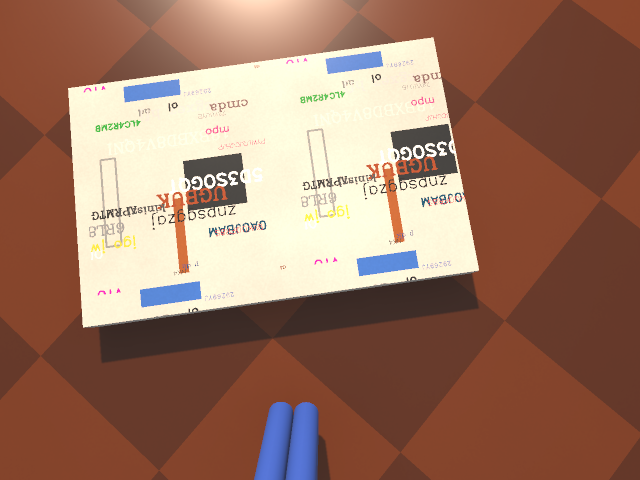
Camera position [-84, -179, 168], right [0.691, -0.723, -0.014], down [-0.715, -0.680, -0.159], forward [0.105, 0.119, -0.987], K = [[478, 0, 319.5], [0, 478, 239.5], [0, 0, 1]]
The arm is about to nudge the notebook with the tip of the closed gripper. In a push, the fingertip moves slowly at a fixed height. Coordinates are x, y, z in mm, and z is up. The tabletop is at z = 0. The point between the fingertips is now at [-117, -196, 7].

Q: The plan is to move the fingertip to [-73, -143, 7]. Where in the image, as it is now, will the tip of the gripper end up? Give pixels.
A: [272, 222]

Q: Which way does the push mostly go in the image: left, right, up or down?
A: up

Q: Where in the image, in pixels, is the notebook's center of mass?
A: [267, 180]

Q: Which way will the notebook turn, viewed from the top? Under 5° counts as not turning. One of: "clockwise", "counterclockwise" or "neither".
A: neither

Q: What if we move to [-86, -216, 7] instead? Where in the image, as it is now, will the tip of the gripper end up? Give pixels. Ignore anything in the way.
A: [406, 405]

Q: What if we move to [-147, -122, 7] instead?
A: [70, 338]

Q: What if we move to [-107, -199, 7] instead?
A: [323, 413]

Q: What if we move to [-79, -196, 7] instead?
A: [374, 343]

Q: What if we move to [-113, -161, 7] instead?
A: [225, 344]
